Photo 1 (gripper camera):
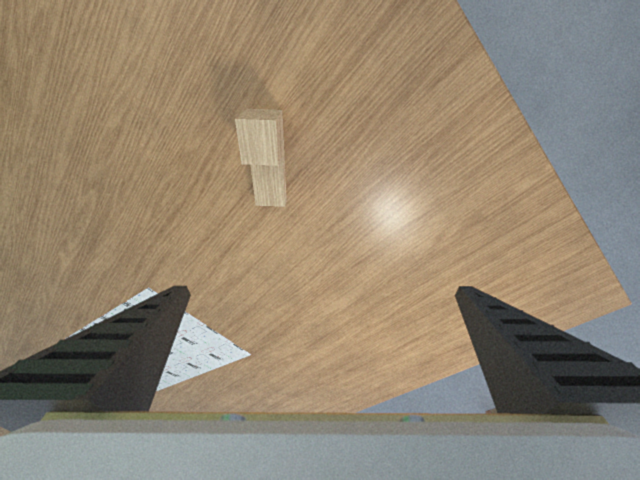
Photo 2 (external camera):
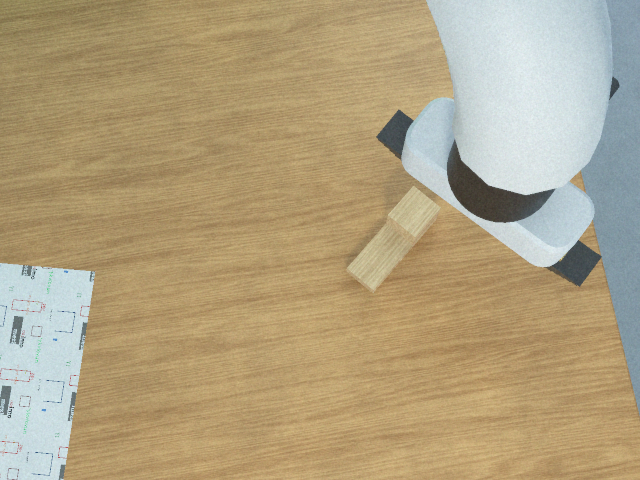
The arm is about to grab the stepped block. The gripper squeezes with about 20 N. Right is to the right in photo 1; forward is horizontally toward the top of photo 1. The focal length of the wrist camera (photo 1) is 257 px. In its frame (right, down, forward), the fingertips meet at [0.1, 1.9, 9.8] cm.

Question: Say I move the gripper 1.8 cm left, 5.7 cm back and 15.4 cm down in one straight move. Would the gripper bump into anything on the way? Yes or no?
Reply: No
